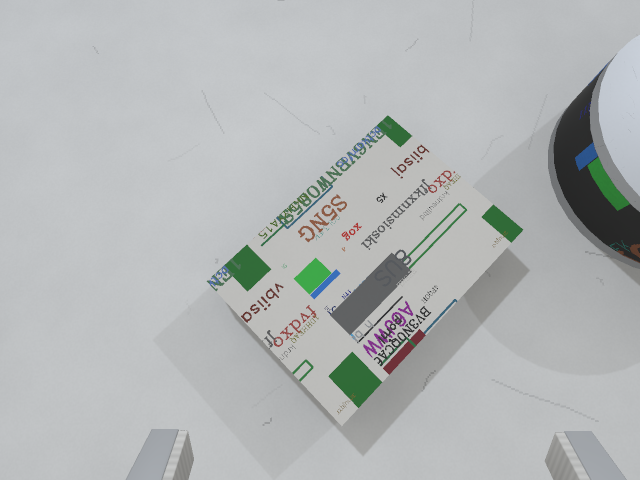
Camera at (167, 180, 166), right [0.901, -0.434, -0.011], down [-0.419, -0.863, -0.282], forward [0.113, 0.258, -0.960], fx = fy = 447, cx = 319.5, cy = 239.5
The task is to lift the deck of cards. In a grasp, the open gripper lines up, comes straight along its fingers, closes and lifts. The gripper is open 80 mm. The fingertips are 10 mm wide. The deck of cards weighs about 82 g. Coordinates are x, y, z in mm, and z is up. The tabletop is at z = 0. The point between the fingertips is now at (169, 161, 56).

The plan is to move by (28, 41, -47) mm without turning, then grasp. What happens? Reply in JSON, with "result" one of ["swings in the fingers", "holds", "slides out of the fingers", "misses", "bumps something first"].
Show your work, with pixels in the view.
Open fingertips: (260, 273) and (485, 274)
Their height above the table: 10 mm
Way in: a finger hits the deck of cards at (236, 313).
Answer: {"result": "bumps something first"}

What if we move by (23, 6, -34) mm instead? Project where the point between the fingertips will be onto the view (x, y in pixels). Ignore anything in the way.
(415, 371)

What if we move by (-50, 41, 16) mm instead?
(61, 372)

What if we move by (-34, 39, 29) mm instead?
(106, 342)

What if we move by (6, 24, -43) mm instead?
(339, 344)
